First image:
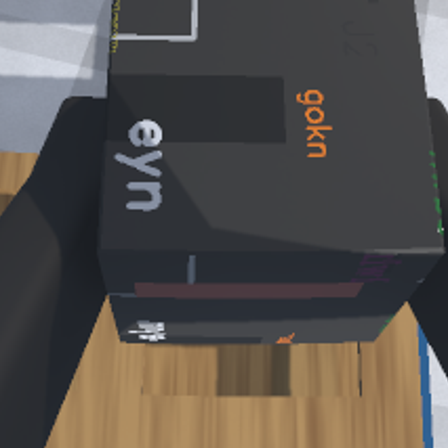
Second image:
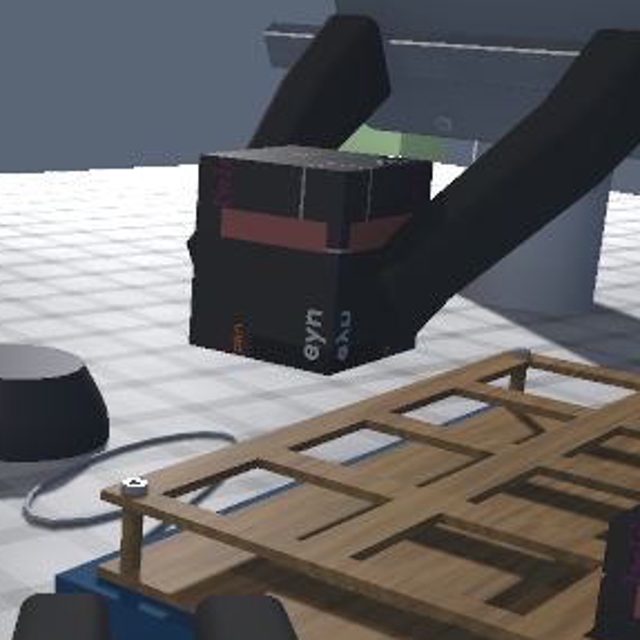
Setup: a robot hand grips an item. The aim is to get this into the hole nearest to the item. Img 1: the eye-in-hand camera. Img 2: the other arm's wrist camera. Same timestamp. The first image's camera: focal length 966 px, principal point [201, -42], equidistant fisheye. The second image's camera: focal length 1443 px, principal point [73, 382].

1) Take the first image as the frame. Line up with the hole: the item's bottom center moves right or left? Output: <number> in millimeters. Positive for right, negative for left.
3.0
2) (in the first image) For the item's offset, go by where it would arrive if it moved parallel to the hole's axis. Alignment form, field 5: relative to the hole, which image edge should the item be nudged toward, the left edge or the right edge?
Right edge
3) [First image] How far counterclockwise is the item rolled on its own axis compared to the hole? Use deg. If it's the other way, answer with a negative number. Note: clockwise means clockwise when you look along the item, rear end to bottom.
1.1
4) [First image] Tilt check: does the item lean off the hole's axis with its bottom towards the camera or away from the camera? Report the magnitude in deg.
Away, 0.1°
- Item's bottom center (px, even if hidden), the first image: [246, 228]
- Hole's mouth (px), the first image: [252, 294]
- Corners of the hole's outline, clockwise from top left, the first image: [151, 195], [353, 199], [361, 396], [141, 394]
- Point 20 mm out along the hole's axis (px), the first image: [259, 261]
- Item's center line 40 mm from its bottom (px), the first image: [267, 109]
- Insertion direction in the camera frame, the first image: [-0.01, 0.59, 0.81]
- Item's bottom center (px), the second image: [302, 347]
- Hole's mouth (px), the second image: [278, 496]
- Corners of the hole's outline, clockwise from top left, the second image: [159, 493], [258, 458], [395, 499], [301, 541]
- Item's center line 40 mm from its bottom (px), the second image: [316, 168]
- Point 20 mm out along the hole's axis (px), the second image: [285, 414]
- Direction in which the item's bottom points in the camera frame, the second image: [-0.04, 0.96, 0.26]
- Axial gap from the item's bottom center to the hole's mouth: 36.6 mm
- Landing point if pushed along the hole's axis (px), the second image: [289, 499]
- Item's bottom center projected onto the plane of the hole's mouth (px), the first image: [236, 294]
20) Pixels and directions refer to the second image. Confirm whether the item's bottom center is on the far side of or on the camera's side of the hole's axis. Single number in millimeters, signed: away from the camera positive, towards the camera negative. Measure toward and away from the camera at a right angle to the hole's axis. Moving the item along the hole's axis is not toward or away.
-1.6
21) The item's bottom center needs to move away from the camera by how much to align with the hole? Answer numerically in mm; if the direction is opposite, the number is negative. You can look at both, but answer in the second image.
1.6
